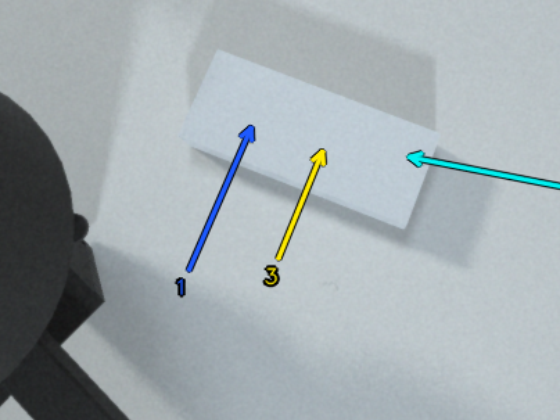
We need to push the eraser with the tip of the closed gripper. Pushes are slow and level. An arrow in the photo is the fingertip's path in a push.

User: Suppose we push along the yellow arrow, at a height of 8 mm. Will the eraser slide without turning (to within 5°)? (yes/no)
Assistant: no

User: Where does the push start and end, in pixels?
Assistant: From [278, 258] to [322, 151]
